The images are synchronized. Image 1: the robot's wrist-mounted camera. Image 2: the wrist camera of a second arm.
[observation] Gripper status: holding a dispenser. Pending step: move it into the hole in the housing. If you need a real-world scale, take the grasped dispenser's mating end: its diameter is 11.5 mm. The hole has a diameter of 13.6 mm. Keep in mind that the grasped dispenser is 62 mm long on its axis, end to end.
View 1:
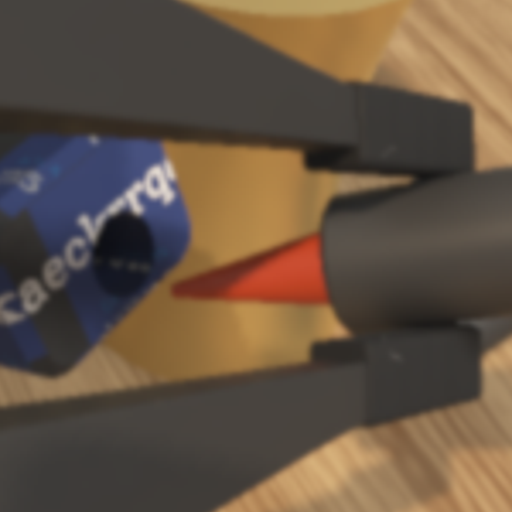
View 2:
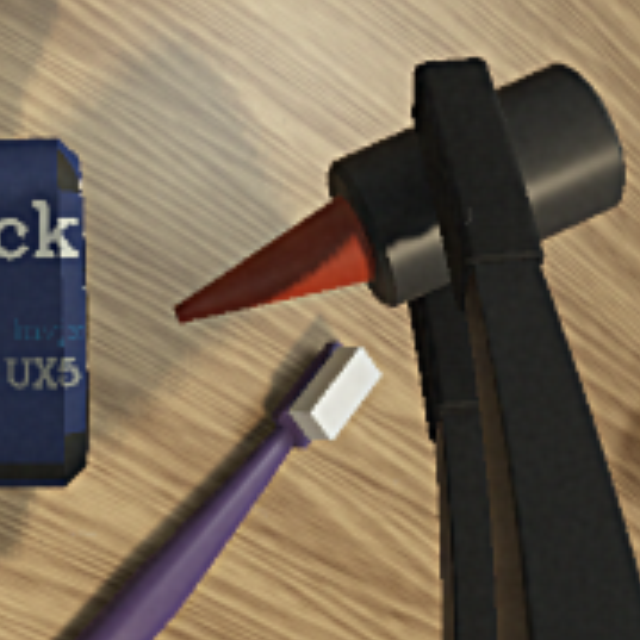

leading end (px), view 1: [174, 290]
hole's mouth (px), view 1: [124, 254]
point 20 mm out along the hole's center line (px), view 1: [224, 266]
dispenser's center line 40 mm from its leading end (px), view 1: [441, 251]
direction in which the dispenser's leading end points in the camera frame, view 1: [-0.93, 0.12, 0.35]
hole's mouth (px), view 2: [85, 291]
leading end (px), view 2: [176, 315]
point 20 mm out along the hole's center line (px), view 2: [243, 288]
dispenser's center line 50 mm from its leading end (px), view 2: [517, 165]
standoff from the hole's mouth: 11.5 mm
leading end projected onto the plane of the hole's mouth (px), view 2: [86, 317]
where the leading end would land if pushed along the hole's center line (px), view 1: [118, 282]
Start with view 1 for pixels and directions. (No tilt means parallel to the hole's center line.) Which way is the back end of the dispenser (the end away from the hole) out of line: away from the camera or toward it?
Away from the camera
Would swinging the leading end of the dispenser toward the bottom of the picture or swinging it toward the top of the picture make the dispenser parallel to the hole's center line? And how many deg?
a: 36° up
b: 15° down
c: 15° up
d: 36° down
c
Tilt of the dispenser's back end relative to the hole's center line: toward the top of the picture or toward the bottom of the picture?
up
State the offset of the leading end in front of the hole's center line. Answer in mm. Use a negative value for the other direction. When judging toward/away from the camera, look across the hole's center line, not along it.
+0.3
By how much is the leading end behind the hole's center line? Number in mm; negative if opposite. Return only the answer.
-0.3
